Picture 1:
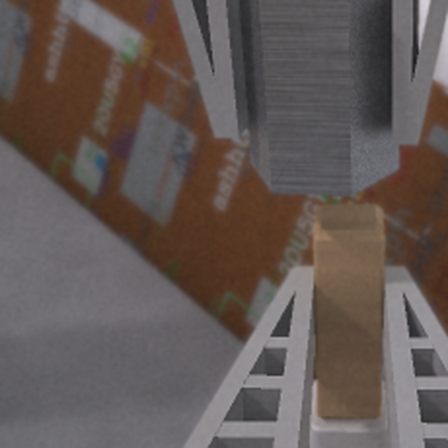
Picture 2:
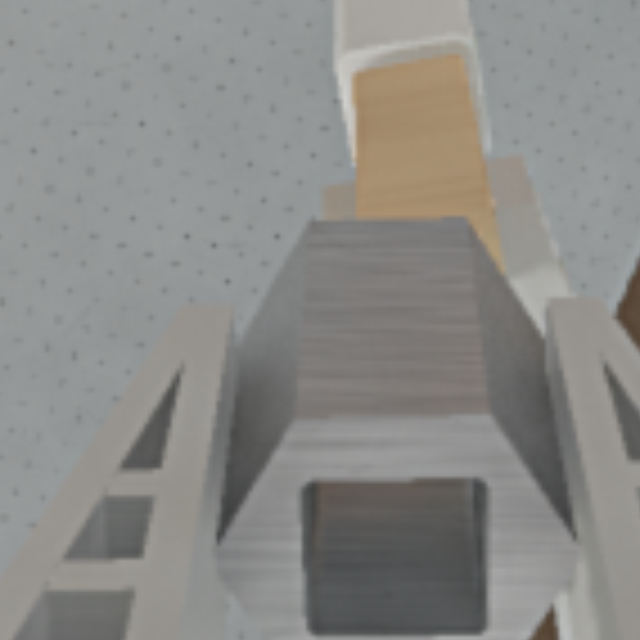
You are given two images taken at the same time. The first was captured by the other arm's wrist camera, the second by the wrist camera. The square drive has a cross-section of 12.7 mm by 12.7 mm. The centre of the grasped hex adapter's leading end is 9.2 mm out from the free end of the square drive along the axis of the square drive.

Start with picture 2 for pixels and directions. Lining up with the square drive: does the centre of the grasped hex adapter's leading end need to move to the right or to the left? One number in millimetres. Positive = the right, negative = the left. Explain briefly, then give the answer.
Leading end at [390, 337], square drive at [436, 286]
Gap along the axis ≈ 9.2 mm
Pushed straight on, it lands at [387, 288]
Its miss has a component of 49.6 px to the left
Scale that way ≈ 10.95 px/mm
Offset = 49.6 / 10.95 = 4.5 mm
=> 4.5
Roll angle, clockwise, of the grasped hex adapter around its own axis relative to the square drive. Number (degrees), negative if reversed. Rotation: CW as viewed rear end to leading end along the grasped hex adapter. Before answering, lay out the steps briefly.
Across its leading end, its midline runs from [247, 340] to [534, 334]
Matched to the square drive, that would run from [250, 358] to [532, 316]
So it's rolled about 8° clockwise
=> 8
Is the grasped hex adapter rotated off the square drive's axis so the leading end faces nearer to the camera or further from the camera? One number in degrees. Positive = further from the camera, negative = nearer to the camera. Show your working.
Leading end at [390, 337]
30 mm back along its center line: [395, 536]
If it were straight, that would be at [404, 543]
The difference has a component of 7.5 px nearer to the camera
At about 11.7 px/mm, that's 7.5 / 11.7 = 0.6 mm
Its rear end leans asin(0.6 / 30) = 1° that way, so its leading end points further from the camera
=> 1
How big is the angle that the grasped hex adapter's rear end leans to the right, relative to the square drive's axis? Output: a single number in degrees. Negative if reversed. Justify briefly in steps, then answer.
Leading end at [390, 337]
30 mm back along its center line: [395, 536]
If it were straight, that would be at [404, 543]
The difference has a component of 8.6 px to the left
At about 13.98 px/mm, that's 8.6 / 13.98 = 0.6 mm
Its rear end leans asin(0.6 / 30) = 1° that way, so its leading end points to the right
=> -1
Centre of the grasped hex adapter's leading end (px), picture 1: [323, 168]
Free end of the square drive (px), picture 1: [349, 216]
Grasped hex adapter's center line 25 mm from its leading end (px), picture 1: [318, 26]
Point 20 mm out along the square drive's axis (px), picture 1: [349, 111]
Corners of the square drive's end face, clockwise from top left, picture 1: [320, 202], [377, 202], [379, 230], [318, 230]
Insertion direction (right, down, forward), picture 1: [0.01, 0.89, 0.45]
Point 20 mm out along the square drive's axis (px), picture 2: [450, 401]
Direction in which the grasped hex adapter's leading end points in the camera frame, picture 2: [0.03, -0.36, 0.93]
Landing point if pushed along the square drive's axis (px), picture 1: [324, 214]
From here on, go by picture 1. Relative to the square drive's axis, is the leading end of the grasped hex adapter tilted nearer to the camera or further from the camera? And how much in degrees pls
Nearer, 1 degree
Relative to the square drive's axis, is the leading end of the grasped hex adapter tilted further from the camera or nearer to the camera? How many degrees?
Nearer, 1 degree
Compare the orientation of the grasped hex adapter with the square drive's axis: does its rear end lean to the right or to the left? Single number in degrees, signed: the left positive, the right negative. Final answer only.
1
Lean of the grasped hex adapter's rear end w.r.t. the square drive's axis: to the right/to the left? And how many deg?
Left, 1 degree
